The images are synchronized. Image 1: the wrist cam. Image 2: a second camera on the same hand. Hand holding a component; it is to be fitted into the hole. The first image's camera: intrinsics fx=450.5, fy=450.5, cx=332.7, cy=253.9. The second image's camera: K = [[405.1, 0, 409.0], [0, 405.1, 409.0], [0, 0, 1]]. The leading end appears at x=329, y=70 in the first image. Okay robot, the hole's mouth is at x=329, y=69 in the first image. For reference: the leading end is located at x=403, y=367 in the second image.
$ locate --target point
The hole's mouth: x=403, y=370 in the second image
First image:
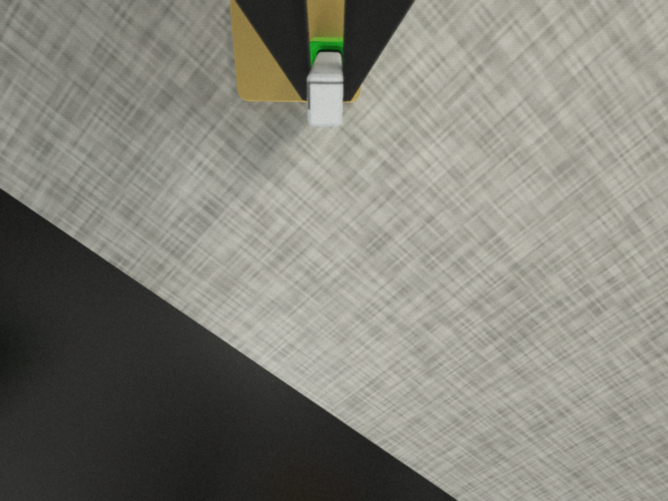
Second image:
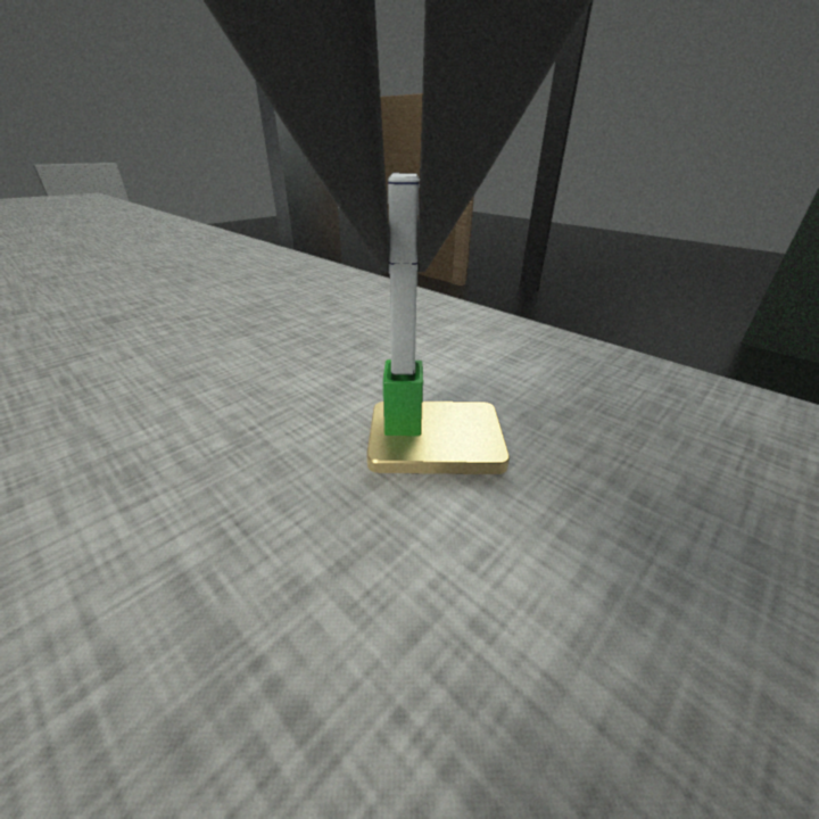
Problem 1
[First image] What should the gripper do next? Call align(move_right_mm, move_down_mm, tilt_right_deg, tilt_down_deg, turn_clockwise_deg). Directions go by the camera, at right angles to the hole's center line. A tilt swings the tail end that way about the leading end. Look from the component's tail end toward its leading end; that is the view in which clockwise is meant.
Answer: align(0.0, -0.4, 0, 0, 0)
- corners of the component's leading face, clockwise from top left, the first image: x=319, y=54, x=338, y=54, x=338, y=86, x=319, y=86
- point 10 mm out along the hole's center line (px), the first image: x=328, y=72
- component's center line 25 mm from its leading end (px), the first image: x=327, y=78
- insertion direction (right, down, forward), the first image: [0.01, -0.48, 0.88]
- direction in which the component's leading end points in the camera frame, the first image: [0.01, -0.48, 0.88]
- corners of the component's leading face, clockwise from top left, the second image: x=394, y=360, x=412, y=360, x=412, y=374, x=393, y=374
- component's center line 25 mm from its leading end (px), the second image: x=403, y=311
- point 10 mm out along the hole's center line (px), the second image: x=403, y=349
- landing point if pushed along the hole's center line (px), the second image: x=403, y=370
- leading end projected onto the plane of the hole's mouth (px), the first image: x=329, y=70
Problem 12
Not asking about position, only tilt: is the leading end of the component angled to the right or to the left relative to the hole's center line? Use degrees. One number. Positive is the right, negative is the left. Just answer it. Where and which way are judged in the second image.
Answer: 0
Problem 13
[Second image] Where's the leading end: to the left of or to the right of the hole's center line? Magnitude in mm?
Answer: 0.0 mm
